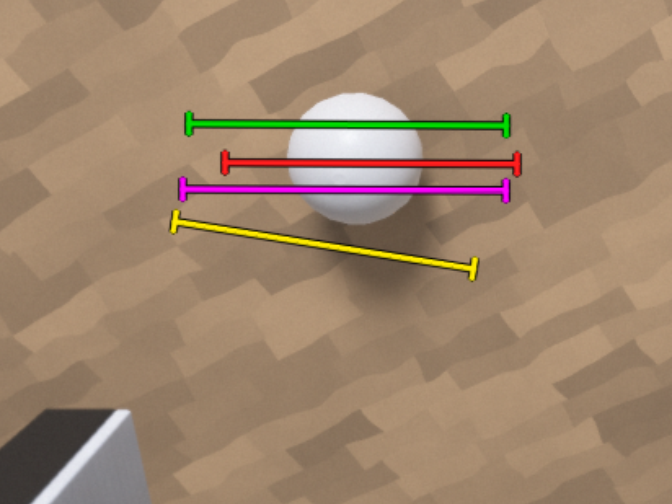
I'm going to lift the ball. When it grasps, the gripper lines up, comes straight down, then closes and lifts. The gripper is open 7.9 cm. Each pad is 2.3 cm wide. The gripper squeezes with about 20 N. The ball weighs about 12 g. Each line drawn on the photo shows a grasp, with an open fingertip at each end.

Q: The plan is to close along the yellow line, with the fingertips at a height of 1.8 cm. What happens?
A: A finger catches its edge, and pushes it aside.
